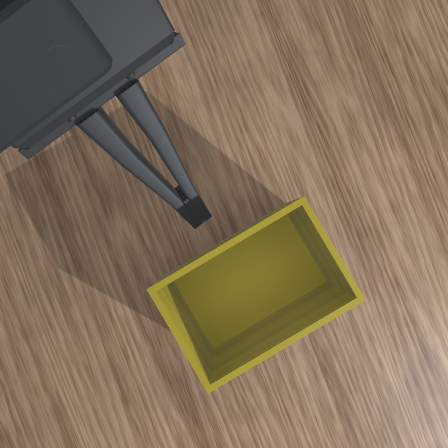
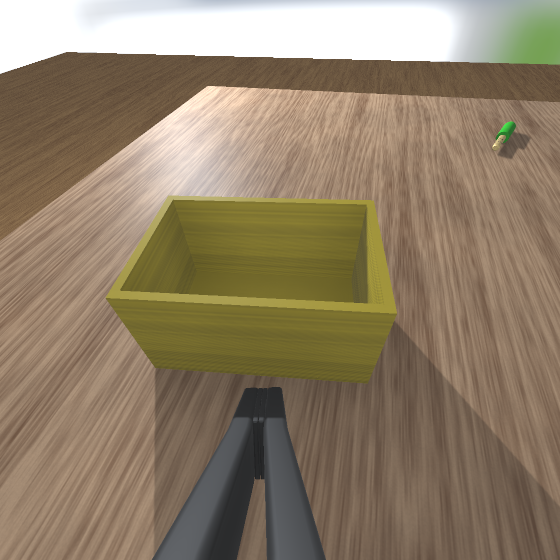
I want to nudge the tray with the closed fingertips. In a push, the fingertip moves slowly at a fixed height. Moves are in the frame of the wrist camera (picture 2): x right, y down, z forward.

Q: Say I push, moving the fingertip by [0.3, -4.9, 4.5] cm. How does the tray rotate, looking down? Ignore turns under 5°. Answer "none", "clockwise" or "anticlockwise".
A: anticlockwise

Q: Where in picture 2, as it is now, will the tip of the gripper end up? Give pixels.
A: [272, 287]

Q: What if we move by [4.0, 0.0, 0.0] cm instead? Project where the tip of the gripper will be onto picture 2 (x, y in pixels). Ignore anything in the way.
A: [361, 411]

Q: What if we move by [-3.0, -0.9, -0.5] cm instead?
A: [185, 394]
